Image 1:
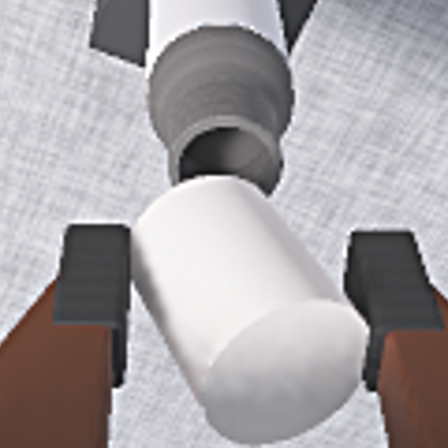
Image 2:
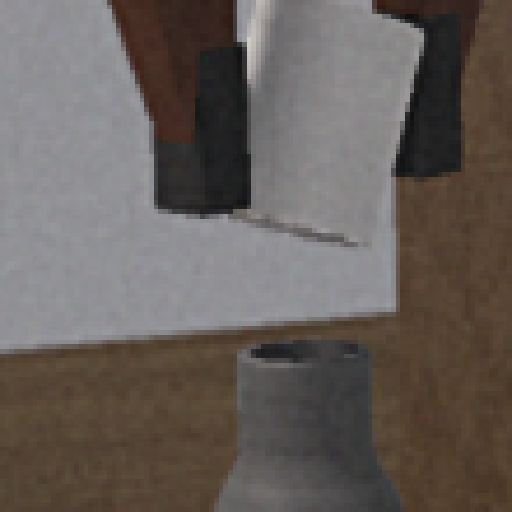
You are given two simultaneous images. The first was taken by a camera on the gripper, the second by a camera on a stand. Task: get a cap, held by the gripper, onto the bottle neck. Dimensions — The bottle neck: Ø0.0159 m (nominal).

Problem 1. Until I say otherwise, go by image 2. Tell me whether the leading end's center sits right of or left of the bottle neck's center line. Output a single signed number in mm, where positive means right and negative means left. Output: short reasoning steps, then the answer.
Leading end at [289, 230], bottle neck at [304, 351]
Gap along the axis ≈ 15.2 mm
Pushed straight on, it lands at [293, 357]
Its miss has a component of 10.7 px left
Scale that way ≈ 8.52 px/mm
Offset = 10.7 / 8.52 = 1.3 mm
=> -1.3

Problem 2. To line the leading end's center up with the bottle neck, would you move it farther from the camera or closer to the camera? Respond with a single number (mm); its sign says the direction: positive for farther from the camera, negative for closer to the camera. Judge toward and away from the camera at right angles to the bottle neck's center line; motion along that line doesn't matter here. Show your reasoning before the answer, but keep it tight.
Image 2: leading end at [289, 230], bottle neck at [304, 351]
Image 1: leading end at [201, 243], bottle neck at [225, 168]
Let g be the gap along the axis, d the offset away from image 2's camera, and s the offset to the right in image 2
s ≈ -1.3 mm
In image 2 it looks 14.1 mm out along the axis: 0.98 g + 0.19 d = 14.1
In image 1 it looks -3.7 mm across the axis (right is positive): 0.75 d + 0.66 s = -3.7
Solving: g = 15.1 mm, d = -3.8 mm
=> 3.8

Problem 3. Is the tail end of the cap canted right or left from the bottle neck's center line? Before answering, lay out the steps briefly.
Leading end at [289, 230]
20 mm back along its center line: [329, 63]
If it were straight, that would be at [284, 60]
The difference has a component of 44.9 px right
At about 8.59 px/mm, that's 44.9 / 8.59 = 5.2 mm
Its tail end leans asin(5.2 / 20) = 15° that way, so its leading end points left
=> Right

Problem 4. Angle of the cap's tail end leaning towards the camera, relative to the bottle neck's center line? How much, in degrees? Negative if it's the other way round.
-14
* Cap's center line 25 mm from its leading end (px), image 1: [284, 369]
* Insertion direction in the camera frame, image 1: [-0.01, -0.58, 0.81]
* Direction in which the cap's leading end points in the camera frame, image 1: [-0.35, -0.56, 0.75]
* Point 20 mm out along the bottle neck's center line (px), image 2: [299, 183]
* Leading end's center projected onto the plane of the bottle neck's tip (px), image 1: [199, 180]
